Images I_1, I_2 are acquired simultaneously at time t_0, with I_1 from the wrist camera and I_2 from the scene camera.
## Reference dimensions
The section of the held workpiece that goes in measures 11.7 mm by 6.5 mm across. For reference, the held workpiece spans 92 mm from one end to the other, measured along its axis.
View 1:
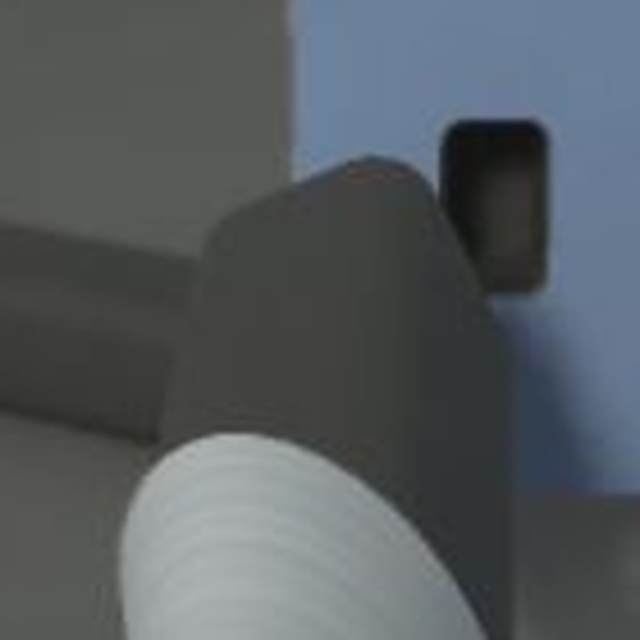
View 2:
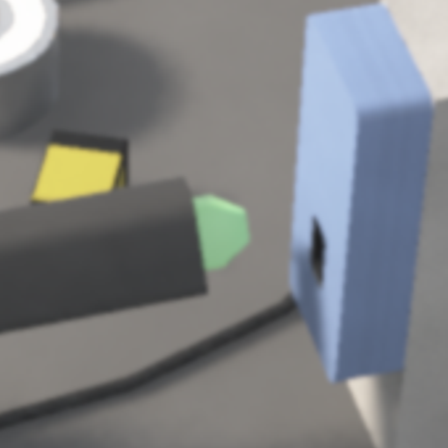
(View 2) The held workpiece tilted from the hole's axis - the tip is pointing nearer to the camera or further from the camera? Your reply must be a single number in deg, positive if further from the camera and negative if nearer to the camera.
-7.1
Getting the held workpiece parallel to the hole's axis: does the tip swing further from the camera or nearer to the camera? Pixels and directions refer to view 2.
Further
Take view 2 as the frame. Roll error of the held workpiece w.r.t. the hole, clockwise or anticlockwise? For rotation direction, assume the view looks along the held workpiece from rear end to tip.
Anticlockwise
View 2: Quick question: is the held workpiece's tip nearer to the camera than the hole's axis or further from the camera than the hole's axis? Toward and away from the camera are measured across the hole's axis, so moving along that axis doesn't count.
Further
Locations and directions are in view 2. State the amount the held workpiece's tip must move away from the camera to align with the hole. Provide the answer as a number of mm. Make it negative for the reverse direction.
-6.5
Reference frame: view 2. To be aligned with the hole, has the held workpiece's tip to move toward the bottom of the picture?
Yes
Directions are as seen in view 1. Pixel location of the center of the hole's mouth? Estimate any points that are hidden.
(494, 210)
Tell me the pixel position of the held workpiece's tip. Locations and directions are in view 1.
(364, 257)
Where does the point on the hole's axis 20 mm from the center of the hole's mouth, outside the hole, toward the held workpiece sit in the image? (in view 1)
(520, 304)
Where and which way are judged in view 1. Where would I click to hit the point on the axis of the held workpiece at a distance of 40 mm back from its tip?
(332, 556)
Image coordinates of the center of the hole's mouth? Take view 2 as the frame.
(317, 252)
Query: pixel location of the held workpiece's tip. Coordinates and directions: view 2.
(246, 225)
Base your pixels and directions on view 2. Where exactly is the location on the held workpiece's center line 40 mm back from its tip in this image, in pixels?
(15, 269)
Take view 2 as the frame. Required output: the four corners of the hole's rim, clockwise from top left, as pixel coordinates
(313, 213), (325, 240), (321, 290), (309, 263)
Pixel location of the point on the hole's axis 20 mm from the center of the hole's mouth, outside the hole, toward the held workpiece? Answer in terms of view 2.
(203, 272)
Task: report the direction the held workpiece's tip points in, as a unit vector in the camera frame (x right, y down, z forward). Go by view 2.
[0.98, -0.18, 0.10]
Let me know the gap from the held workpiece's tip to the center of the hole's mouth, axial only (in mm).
9.9 mm
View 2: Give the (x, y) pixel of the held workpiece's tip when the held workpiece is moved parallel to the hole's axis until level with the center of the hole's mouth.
(301, 215)
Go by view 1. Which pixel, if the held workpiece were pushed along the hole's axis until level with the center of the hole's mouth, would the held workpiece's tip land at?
(358, 212)
